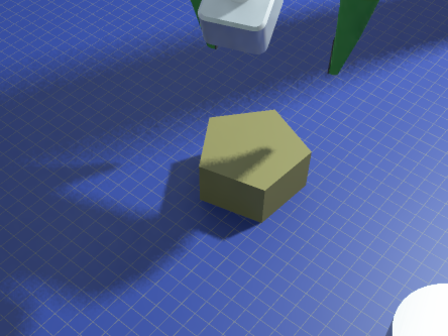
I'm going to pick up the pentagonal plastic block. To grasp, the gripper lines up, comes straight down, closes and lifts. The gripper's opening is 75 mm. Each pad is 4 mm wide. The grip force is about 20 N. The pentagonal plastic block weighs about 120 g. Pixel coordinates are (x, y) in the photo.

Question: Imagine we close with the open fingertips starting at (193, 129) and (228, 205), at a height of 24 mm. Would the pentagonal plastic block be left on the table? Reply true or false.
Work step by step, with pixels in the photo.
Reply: Way in: clear.
The fingers overlap it by 10 mm from their tips.
They meet a corner or a slope.
That's too steep for friction to hold.
Answer: true
